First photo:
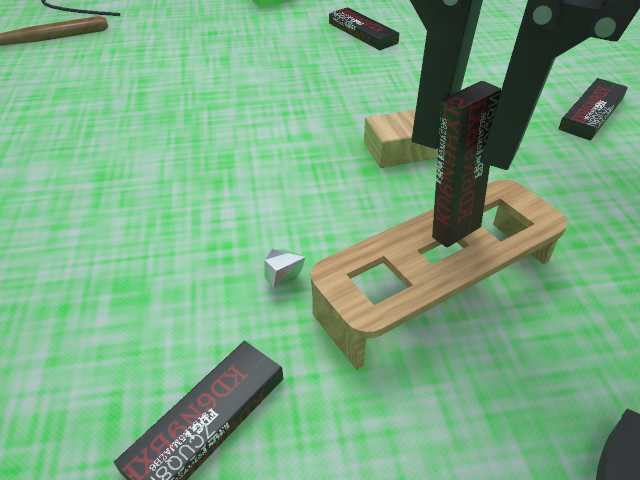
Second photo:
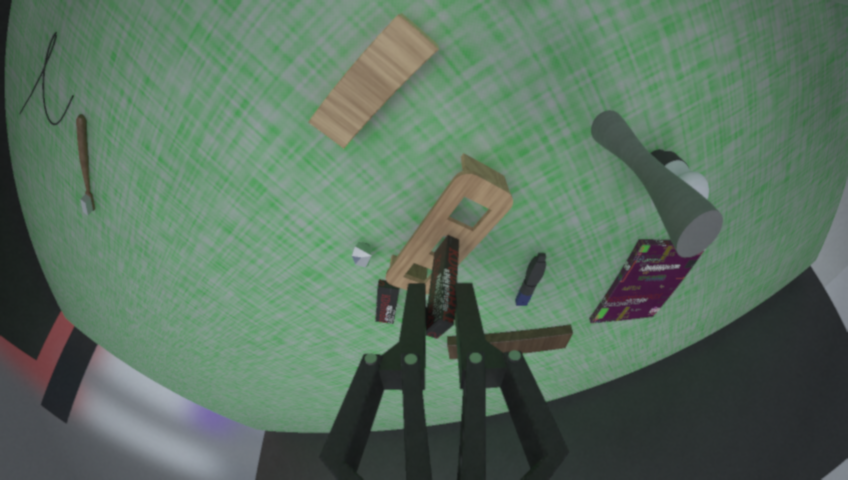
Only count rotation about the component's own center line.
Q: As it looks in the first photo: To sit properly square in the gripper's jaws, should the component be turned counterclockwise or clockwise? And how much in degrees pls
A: Counterclockwise, 27°
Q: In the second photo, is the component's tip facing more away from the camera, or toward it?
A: Away
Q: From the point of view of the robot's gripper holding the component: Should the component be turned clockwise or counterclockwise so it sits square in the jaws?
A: Counterclockwise
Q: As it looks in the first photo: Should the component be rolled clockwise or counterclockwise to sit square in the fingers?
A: Counterclockwise
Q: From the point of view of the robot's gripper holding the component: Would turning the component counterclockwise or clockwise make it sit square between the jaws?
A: Counterclockwise
